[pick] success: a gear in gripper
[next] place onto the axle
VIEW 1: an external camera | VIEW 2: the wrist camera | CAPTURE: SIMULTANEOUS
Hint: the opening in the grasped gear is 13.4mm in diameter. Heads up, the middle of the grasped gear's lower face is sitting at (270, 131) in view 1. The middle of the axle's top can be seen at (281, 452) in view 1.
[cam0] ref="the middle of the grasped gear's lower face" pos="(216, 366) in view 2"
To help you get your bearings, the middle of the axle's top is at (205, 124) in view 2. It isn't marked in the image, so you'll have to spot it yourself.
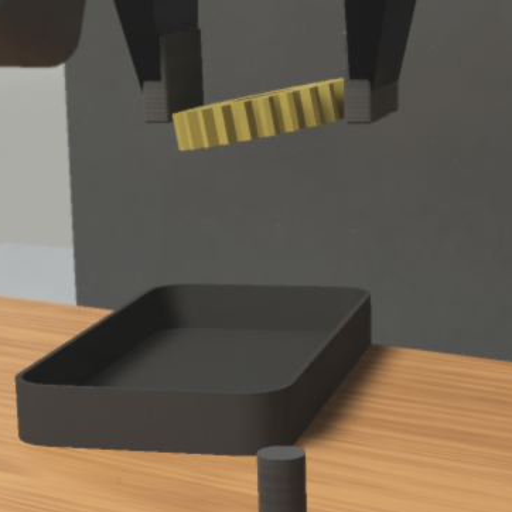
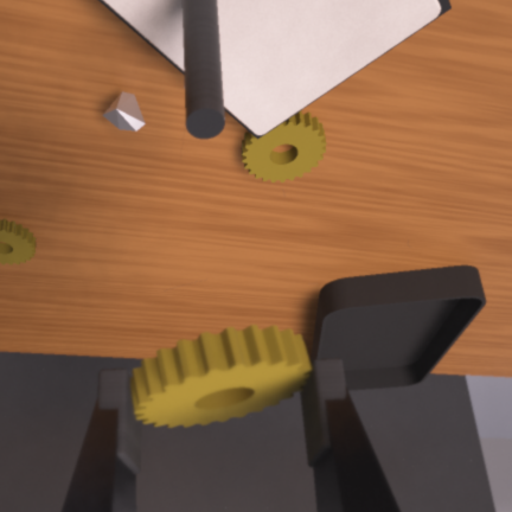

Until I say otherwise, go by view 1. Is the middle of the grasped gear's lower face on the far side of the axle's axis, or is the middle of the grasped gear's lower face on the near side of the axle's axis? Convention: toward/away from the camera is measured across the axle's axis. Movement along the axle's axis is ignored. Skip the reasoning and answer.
near side
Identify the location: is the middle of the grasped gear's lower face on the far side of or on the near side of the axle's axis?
near side
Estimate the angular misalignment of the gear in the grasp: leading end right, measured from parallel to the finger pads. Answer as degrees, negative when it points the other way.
10
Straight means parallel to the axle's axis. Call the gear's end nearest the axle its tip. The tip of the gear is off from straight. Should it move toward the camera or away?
away
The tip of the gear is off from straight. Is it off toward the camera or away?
toward
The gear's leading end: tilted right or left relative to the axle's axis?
right
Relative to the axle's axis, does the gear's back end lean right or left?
left
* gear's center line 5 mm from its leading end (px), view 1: (266, 107)
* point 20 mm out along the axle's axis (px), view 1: (279, 364)
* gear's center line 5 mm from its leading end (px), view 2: (221, 387)
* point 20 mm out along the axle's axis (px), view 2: (208, 184)
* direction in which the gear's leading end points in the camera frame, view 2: [-0.20, -0.91, 0.36]
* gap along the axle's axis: 71.0 mm
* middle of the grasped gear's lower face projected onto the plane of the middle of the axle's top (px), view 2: (205, 119)
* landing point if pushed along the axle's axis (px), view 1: (278, 455)
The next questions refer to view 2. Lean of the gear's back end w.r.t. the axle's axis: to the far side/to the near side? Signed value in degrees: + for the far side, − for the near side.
-1
